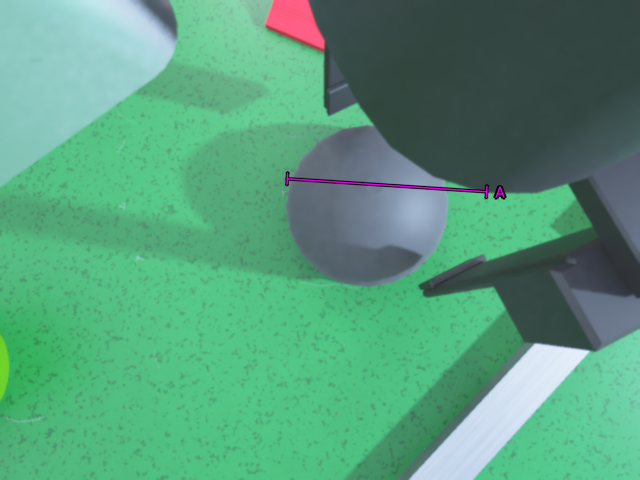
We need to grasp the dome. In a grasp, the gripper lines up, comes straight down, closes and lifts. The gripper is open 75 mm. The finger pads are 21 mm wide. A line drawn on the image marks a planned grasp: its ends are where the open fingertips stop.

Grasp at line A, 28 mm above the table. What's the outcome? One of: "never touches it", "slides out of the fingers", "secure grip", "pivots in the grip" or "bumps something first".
slides out of the fingers
